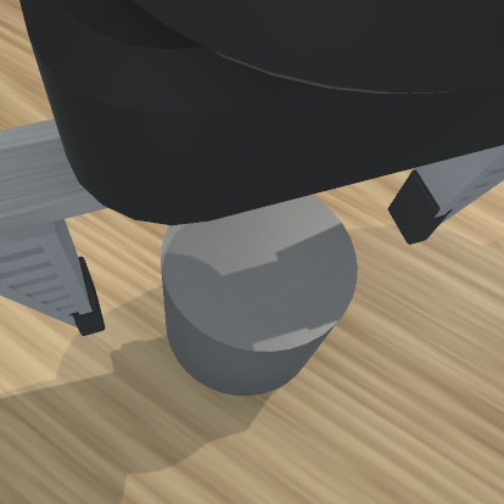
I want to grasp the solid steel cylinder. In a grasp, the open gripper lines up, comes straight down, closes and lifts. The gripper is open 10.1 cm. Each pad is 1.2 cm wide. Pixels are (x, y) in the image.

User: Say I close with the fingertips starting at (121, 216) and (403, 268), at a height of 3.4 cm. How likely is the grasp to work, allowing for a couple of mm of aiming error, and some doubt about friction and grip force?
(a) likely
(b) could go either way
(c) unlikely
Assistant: b
